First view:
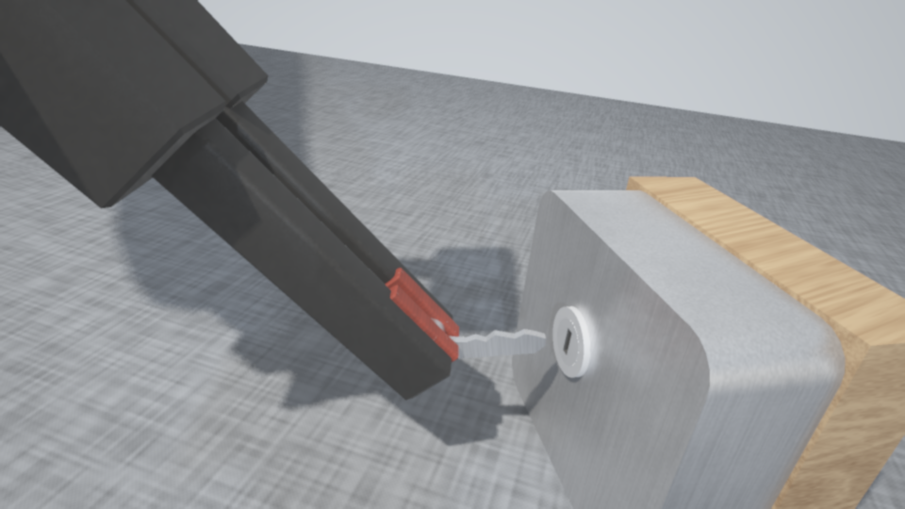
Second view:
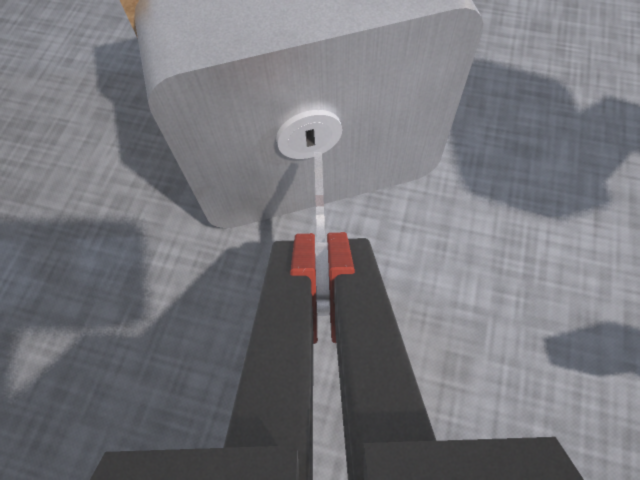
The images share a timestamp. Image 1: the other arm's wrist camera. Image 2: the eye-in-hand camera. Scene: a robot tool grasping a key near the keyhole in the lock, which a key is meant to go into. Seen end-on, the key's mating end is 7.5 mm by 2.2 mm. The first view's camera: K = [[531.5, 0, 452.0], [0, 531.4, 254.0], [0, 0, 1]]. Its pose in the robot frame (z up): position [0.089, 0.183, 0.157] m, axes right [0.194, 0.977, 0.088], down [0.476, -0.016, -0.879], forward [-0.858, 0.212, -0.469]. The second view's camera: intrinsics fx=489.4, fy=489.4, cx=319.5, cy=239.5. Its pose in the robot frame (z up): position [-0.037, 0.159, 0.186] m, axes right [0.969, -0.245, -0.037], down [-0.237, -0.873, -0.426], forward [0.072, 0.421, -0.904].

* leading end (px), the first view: (545, 339)
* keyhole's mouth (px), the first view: (567, 341)
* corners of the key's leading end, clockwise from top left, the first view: (544, 333), (545, 338), (546, 345), (545, 340)
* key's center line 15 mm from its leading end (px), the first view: (491, 343)
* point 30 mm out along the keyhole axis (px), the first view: (465, 349)
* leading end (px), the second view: (318, 153)
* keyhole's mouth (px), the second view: (310, 138)
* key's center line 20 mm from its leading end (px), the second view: (320, 220)
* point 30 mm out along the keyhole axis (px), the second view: (339, 224)
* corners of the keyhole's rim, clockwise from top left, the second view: (305, 130), (314, 128), (315, 145), (306, 147)
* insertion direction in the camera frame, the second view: [-0.27, -0.87, 0.42]
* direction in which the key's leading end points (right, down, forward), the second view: [-0.03, -0.97, 0.24]
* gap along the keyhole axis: 7.2 mm
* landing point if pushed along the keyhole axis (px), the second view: (311, 134)
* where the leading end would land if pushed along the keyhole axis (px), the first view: (569, 337)

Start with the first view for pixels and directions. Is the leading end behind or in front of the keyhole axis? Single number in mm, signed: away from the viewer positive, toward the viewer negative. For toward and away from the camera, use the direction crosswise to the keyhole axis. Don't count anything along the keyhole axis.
-1.5

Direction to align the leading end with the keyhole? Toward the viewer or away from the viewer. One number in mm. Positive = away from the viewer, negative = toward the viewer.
1.5

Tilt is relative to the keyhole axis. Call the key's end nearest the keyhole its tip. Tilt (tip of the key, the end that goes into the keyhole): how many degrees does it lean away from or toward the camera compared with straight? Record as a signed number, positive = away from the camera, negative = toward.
-18°

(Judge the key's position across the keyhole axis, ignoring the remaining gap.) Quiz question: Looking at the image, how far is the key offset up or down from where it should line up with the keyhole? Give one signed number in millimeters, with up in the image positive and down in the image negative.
+1.1 mm

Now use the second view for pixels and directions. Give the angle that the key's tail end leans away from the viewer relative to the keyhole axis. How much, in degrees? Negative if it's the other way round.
10

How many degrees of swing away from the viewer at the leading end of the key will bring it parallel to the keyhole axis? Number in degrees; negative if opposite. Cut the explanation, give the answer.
10

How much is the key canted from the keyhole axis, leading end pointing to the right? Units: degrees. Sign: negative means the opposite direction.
15

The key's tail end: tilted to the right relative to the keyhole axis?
no
